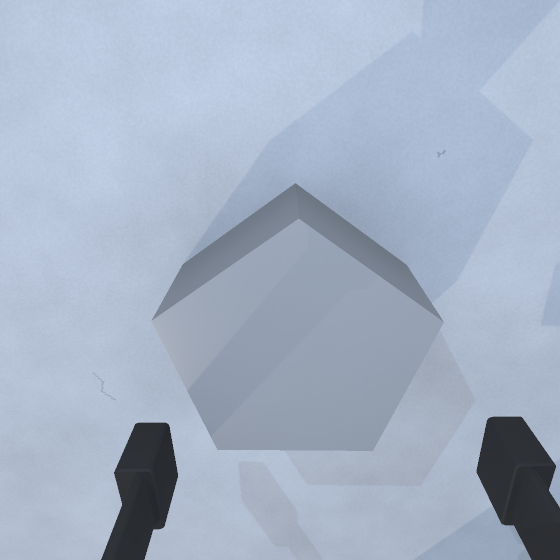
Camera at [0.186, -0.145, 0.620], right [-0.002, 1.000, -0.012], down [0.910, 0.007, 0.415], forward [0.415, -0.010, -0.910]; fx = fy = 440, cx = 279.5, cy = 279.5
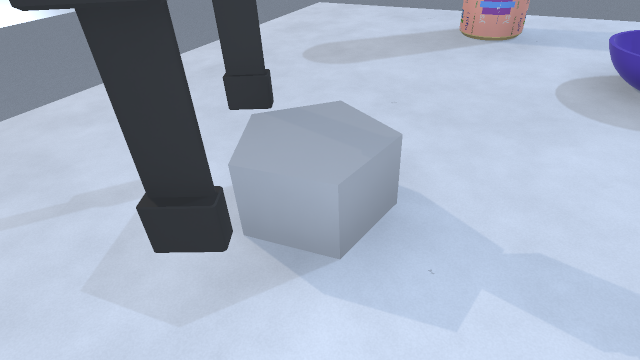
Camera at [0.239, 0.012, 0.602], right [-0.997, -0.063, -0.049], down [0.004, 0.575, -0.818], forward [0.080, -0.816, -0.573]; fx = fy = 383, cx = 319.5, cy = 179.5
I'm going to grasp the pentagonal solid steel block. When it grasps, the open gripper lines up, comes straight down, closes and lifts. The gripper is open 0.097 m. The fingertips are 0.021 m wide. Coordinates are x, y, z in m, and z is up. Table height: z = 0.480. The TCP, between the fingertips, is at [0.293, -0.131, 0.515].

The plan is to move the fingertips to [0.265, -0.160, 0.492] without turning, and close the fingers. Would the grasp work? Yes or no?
No

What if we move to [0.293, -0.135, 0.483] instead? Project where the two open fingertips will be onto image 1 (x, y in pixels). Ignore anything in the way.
[184, 386] and [437, 381]

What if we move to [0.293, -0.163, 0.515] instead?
[75, 449] and [379, 444]

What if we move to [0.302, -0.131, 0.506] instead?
[182, 450] and [465, 446]

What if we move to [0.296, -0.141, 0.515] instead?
[144, 458] and [447, 453]

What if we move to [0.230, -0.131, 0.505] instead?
[161, 257] and [508, 248]

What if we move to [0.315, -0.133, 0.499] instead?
[185, 461] and [447, 458]
